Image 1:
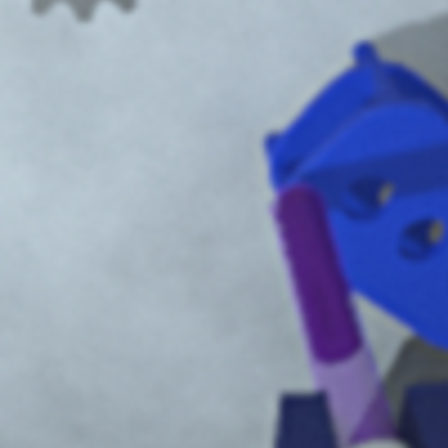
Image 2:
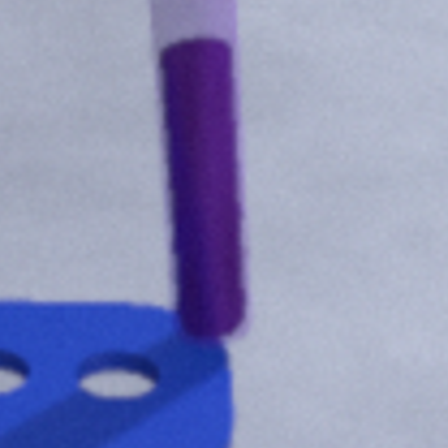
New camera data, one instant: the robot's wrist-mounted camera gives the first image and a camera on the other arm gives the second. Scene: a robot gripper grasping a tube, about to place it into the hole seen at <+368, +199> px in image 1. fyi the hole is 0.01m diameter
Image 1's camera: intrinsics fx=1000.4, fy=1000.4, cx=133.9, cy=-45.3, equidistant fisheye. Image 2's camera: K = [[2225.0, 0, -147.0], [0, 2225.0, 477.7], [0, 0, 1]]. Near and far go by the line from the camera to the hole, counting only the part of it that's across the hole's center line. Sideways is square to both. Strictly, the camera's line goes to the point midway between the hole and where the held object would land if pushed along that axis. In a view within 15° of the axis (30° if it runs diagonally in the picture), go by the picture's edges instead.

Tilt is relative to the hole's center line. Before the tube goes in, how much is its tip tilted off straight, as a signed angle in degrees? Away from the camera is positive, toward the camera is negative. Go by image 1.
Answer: -7°

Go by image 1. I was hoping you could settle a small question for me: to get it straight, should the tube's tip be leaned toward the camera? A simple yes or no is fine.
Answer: No

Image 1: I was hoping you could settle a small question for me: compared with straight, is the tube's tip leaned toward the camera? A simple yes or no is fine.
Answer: Yes

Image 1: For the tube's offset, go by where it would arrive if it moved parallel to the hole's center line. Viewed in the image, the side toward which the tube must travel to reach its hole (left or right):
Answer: Right

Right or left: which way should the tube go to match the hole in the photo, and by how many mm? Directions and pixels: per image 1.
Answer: Right, 12.5 mm

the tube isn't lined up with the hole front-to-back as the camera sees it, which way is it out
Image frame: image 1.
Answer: forward, toward the camera

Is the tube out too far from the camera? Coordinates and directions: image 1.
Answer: No
